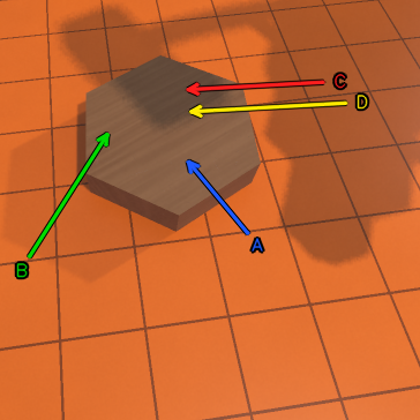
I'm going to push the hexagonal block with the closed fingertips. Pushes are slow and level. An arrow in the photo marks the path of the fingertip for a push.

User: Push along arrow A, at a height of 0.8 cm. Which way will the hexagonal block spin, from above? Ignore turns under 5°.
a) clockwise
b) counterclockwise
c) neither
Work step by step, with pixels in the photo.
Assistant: The push goes from (247, 233) to (188, 161).
In the photo, it goes mostly up.
The center of mass is at (167, 137).
The push's line passes through the center of mass.
Pushing up, through the center of mass, slides it with almost no turn.
Answer: c
